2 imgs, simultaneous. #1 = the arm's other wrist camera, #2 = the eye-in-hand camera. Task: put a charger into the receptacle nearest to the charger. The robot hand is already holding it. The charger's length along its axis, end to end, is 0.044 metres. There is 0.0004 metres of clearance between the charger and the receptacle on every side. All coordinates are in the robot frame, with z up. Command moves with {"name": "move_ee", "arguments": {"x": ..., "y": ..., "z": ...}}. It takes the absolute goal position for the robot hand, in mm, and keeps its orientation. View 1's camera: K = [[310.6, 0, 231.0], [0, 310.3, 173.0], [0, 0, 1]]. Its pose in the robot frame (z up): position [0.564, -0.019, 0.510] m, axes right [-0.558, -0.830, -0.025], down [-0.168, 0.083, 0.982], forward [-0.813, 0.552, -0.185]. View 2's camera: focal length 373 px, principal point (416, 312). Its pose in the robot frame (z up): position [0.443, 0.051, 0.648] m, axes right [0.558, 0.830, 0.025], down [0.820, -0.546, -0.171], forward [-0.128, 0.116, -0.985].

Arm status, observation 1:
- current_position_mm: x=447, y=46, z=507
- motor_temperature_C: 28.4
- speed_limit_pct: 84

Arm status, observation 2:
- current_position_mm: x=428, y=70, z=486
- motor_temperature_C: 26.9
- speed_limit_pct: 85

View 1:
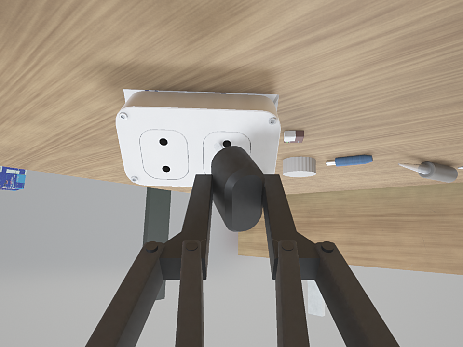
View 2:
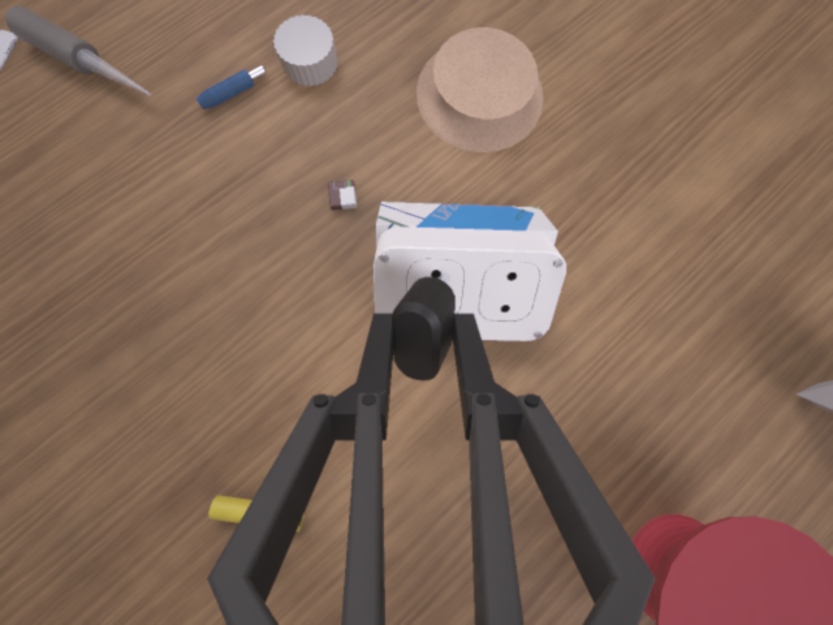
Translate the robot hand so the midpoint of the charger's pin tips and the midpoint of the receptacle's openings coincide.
{"name": "move_ee", "arguments": {"x": 423, "y": 67, "z": 484}}
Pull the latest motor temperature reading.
26.9 C
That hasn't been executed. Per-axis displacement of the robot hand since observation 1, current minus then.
x=-19, y=24, z=-21
